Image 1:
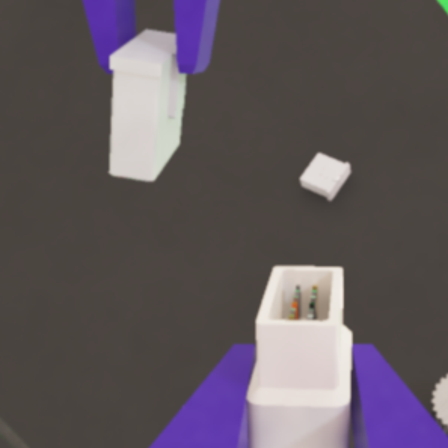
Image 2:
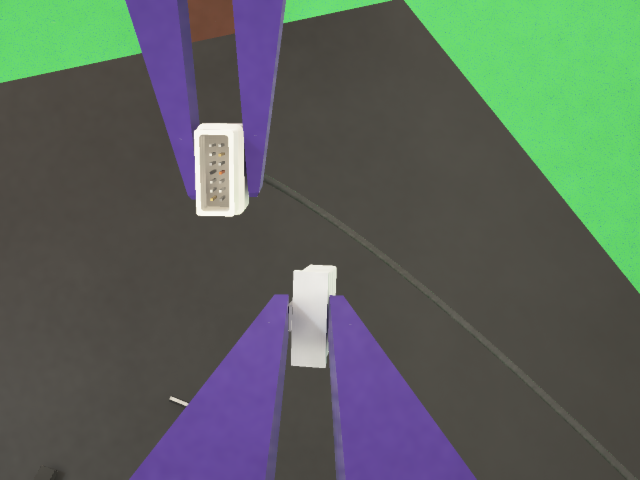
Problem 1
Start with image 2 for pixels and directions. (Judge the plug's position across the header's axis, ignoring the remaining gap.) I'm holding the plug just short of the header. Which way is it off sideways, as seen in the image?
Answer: Right.
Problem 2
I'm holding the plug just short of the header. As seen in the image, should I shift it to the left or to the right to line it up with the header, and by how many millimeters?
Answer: To the left, 29.1 mm
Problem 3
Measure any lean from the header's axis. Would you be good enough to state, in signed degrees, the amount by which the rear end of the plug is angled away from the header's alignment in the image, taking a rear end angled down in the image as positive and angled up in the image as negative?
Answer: -9°
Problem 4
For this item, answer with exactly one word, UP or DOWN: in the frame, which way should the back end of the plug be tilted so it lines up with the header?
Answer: DOWN
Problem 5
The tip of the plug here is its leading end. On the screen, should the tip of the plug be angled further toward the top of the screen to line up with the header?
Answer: Yes
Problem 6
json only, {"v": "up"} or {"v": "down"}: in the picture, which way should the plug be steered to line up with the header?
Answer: {"v": "up"}
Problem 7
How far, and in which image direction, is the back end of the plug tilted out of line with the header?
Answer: 9° to the left
